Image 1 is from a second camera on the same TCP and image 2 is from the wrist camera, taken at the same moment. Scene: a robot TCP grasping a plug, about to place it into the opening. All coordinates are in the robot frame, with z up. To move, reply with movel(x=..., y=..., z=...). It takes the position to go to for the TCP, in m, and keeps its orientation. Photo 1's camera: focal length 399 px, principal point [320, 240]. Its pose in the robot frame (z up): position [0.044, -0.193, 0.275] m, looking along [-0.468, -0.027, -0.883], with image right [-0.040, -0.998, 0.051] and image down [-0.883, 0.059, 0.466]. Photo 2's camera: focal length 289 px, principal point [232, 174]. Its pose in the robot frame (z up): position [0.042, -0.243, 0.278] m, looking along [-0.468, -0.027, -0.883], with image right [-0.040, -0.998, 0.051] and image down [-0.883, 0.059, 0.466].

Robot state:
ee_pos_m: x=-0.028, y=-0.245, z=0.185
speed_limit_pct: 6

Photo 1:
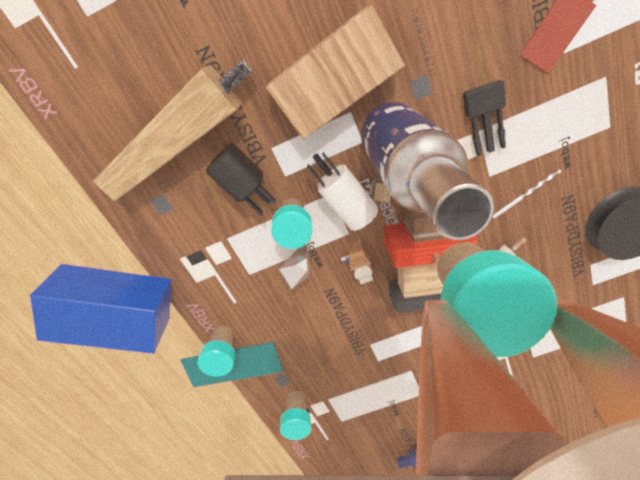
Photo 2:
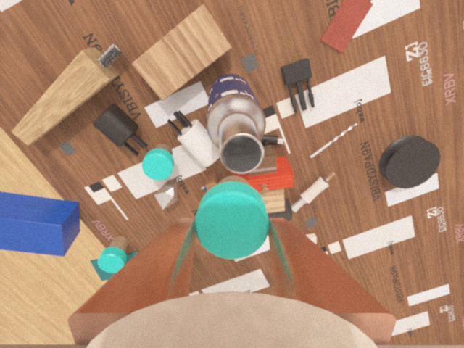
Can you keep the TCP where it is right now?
movel(x=-0.028, y=-0.245, z=0.185)
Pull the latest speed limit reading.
6%
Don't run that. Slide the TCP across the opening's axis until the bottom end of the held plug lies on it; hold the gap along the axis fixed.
movel(x=-0.016, y=-0.251, z=0.185)
